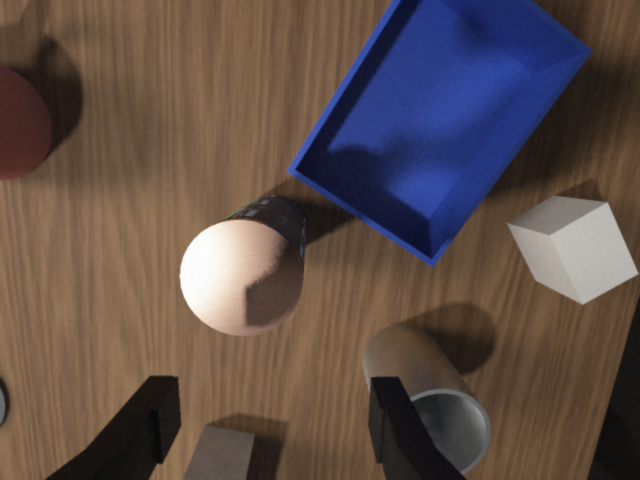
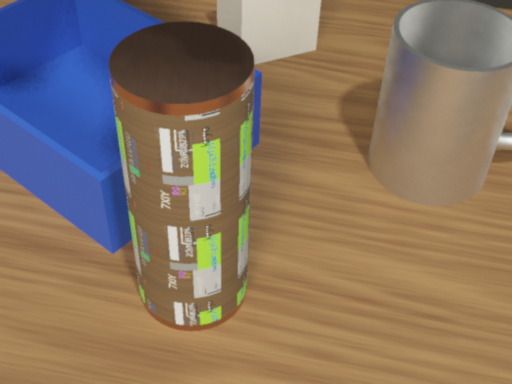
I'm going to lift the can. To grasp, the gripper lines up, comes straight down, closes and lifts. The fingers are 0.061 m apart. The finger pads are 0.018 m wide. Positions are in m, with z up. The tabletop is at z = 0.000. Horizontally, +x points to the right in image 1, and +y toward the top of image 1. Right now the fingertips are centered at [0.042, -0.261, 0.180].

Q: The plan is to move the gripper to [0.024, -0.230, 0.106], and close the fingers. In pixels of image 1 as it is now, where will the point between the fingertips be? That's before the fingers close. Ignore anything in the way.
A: [252, 253]

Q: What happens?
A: It's held firmly, and lifts cleanly.
